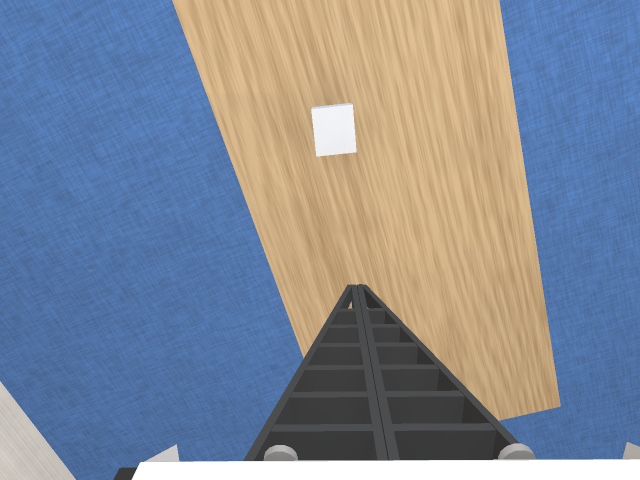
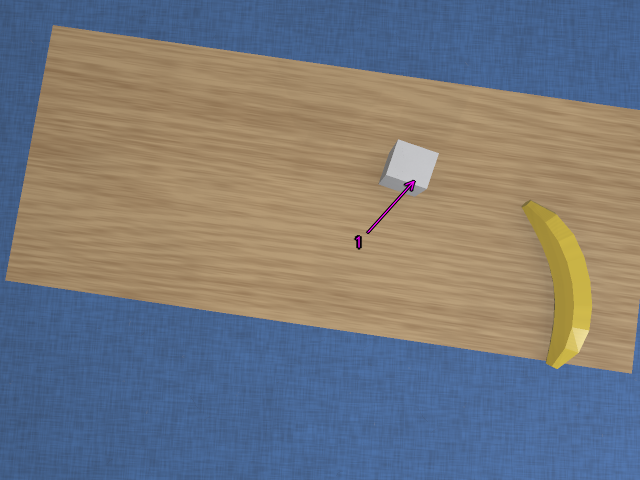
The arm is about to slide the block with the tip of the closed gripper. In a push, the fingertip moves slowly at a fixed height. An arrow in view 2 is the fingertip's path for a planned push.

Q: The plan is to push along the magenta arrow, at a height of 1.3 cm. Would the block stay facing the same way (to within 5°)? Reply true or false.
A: false
